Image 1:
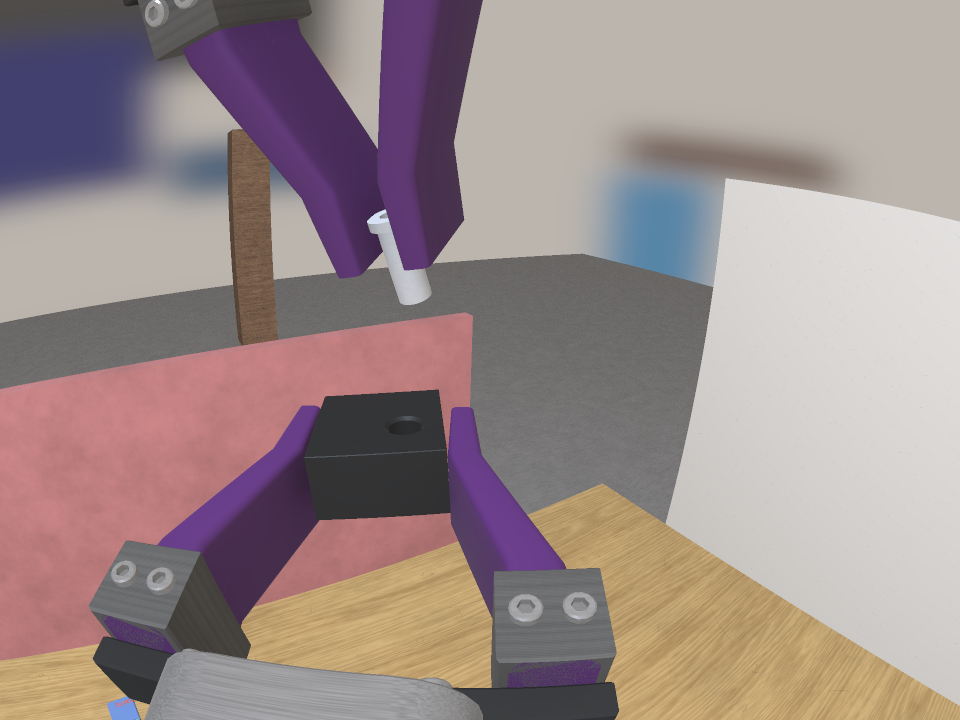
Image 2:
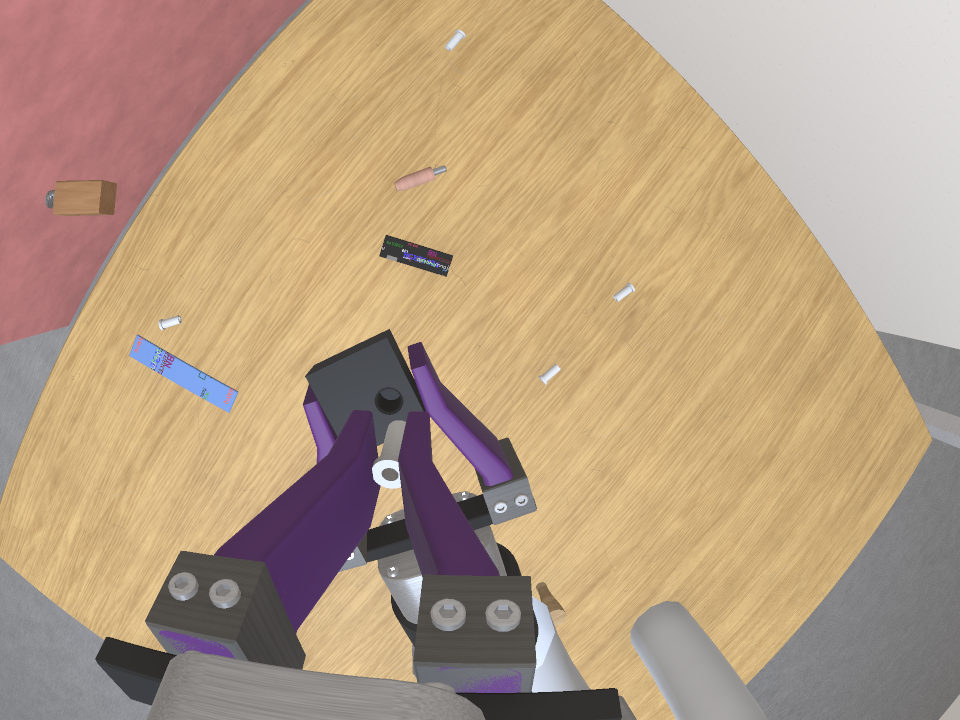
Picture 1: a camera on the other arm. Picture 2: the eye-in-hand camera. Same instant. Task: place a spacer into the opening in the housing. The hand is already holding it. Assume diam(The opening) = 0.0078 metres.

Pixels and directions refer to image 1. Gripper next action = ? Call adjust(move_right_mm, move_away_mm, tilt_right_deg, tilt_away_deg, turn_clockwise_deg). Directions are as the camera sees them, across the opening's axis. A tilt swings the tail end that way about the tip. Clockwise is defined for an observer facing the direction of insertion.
adjust(-4.2, 1.5, 13, 12, 0)
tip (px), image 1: [415, 296]
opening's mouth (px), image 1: [404, 425]
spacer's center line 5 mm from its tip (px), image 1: [408, 275]
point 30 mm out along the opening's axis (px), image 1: [394, 295]
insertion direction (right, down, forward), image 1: [0.02, 0.94, 0.35]
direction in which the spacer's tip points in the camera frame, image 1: [0.22, 0.81, 0.55]
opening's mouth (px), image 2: [388, 401]
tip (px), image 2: [400, 430]
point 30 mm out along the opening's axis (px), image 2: [383, 432]
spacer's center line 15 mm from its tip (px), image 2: [391, 466]
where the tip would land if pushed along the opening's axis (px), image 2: [402, 399]
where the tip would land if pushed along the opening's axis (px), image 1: [423, 426]
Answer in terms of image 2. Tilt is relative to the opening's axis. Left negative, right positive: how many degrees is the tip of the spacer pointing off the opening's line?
4.5°
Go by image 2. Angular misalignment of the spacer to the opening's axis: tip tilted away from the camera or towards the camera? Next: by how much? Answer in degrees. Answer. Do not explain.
towards, 17.1°
